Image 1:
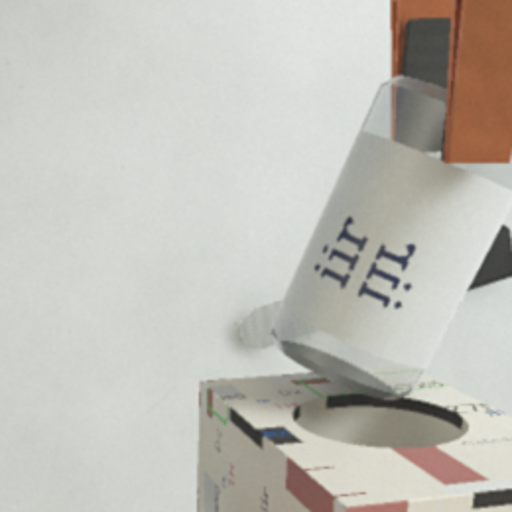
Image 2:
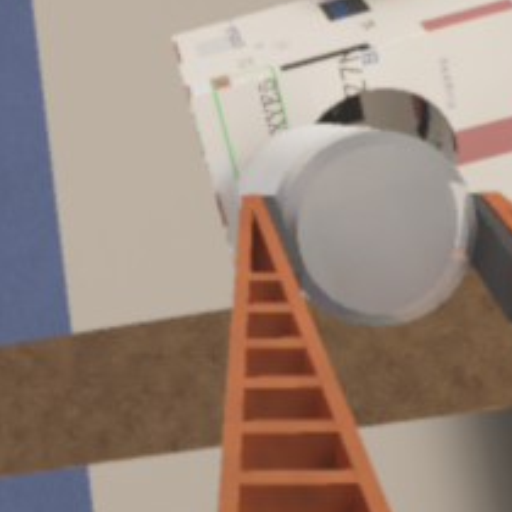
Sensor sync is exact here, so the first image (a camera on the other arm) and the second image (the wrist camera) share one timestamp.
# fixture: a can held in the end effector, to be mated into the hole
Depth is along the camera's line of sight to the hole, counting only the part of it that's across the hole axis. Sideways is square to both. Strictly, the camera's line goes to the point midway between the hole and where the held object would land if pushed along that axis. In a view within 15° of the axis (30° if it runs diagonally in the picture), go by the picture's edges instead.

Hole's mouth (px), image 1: (378, 418)
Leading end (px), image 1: (336, 369)
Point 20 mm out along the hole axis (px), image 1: (389, 304)
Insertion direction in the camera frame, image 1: [0.01, 0.93, 0.37]
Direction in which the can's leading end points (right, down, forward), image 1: [-0.36, 0.86, 0.36]
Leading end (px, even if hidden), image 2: (309, 200)
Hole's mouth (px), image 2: (377, 161)
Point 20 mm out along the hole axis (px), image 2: (407, 209)
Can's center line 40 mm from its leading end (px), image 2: (366, 223)
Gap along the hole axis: 5.2 mm
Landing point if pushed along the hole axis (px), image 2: (303, 188)
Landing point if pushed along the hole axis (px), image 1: (334, 395)

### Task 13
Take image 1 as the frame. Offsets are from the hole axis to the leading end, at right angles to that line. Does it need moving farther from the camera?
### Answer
No.

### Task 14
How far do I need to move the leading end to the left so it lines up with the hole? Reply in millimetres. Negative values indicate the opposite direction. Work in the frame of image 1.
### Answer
-8.1

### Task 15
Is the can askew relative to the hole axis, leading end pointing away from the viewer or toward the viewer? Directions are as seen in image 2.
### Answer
Away

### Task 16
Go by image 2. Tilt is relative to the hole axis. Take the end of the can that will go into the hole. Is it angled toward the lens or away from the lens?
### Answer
Away from the lens

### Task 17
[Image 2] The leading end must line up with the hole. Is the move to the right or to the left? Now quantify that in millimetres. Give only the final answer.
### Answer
Right, 14.5 mm

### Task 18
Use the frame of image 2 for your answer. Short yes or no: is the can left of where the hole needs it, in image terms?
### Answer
Yes
